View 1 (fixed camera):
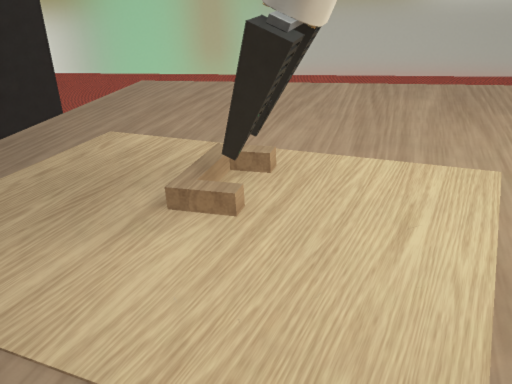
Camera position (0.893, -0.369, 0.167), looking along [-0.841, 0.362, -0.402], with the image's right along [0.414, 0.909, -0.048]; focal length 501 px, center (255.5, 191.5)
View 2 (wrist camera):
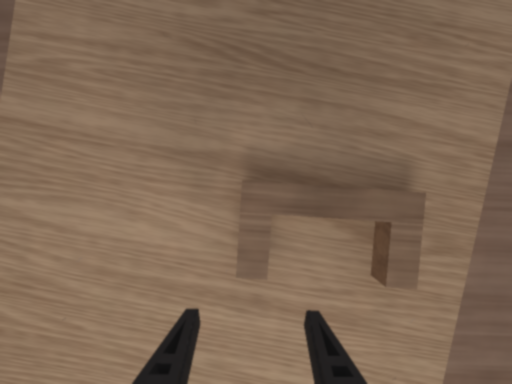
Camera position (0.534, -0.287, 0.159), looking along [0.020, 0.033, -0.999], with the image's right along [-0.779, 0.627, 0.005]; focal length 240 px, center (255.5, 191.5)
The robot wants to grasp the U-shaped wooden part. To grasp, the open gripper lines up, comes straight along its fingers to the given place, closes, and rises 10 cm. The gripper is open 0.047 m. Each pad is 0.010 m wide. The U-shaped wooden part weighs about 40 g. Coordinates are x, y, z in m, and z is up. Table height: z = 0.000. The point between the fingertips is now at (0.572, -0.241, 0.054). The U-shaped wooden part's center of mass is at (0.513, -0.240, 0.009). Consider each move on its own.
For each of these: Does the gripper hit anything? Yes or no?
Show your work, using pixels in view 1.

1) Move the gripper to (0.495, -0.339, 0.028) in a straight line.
Path of the gripper's tip: (240, 143) to (92, 170)
Height above the table: 0.054 m to 0.028 m
Nothing is in the way.
Answer: No

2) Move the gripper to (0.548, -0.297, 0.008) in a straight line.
Path of the gripper's tip: (240, 143) to (164, 205)
Height above the table: 0.054 m to 0.008 m
After 0.058 m, a finger hits the U-shaped wooden part at (199, 177).
Answer: Yes
